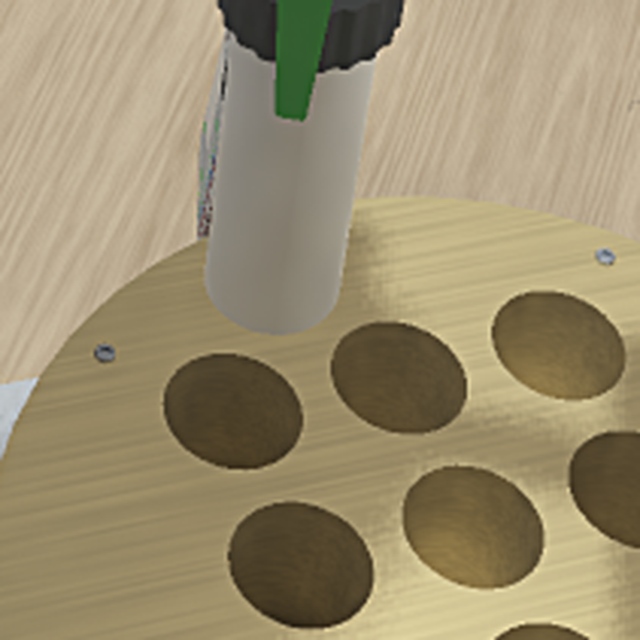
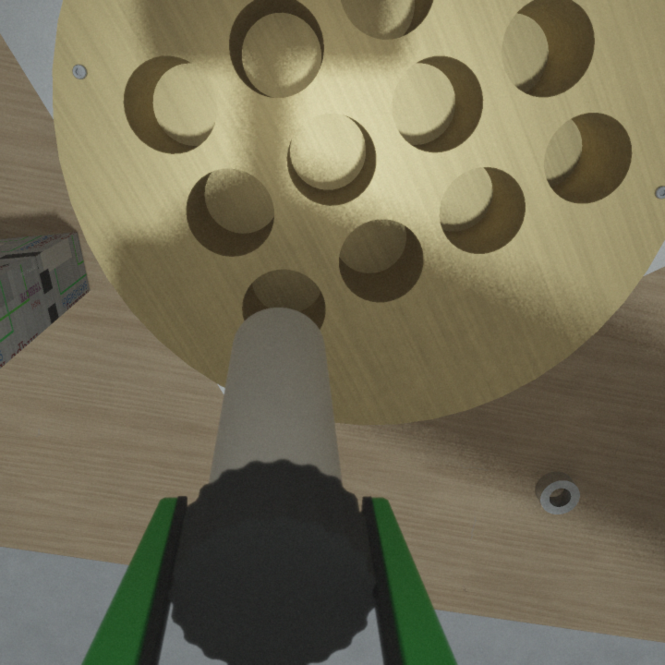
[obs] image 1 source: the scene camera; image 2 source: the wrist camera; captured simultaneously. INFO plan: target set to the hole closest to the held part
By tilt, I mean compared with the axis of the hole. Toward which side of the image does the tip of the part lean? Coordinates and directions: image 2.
Left
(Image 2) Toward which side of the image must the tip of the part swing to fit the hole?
Right
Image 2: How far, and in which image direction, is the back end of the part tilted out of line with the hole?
2° to the right
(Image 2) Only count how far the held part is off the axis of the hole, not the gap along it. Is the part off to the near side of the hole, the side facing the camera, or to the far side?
near
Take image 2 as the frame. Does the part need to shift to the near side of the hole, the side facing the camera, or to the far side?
far
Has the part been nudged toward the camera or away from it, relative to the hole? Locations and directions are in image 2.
Toward it
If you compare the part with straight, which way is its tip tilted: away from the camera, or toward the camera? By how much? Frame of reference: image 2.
Toward the camera, 4 degrees
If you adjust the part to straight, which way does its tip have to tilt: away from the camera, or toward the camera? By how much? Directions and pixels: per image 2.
Away from the camera, 4 degrees
